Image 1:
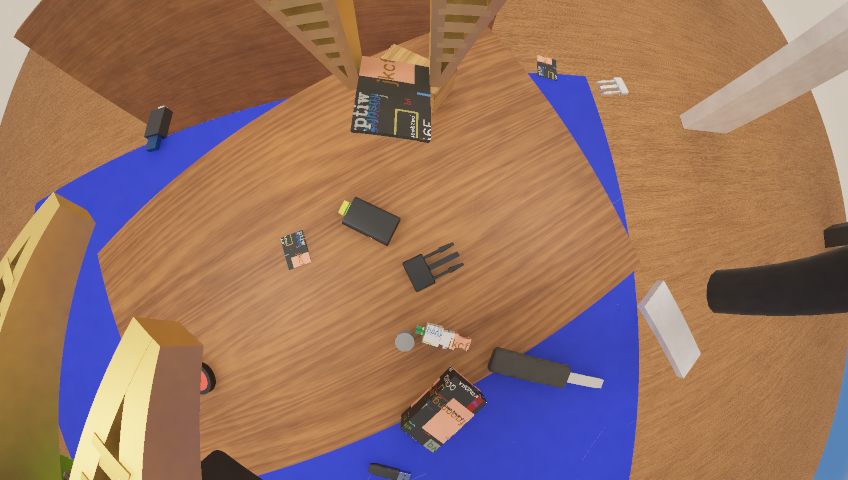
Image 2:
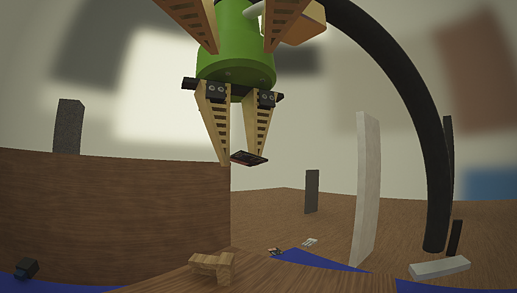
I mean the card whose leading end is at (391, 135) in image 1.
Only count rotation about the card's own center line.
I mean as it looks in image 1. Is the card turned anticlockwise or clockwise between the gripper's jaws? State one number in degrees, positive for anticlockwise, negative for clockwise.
-16

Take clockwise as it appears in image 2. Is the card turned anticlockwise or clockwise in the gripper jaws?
clockwise

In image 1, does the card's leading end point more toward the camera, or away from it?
toward
